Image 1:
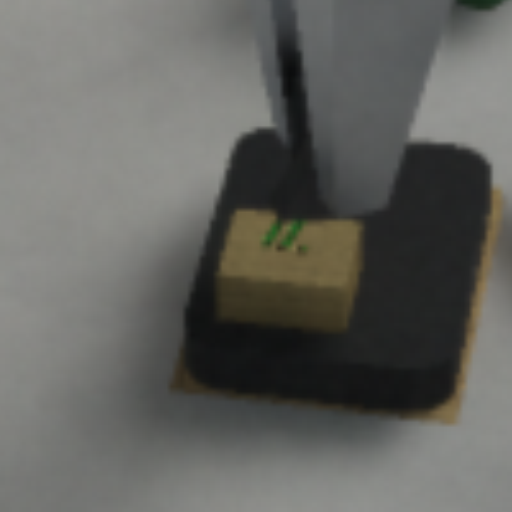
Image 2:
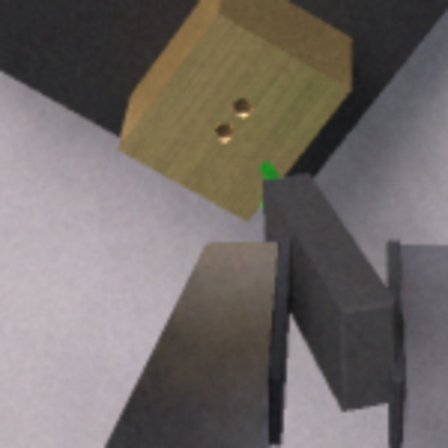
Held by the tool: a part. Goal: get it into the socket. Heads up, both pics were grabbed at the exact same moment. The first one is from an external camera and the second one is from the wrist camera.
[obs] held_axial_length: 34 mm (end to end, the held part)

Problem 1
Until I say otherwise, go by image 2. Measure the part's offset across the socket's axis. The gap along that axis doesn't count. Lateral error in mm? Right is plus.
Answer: 4.1 mm

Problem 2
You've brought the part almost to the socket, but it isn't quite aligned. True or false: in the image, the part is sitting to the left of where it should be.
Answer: False

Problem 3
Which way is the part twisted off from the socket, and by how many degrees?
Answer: Counterclockwise, 33°

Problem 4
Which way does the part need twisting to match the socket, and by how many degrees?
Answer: Clockwise, 33°

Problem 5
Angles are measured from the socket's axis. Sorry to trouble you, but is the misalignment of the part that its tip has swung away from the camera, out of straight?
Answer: Yes

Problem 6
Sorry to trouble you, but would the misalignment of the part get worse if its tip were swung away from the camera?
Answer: Yes

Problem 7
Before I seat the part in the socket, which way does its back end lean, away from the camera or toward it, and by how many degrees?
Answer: Toward the camera, by 19 degrees.

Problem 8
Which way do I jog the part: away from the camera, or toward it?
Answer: toward

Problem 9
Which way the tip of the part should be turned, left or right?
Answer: It should be turned to the right.

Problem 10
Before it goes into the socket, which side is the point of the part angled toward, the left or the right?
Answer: It's angled toward the left.
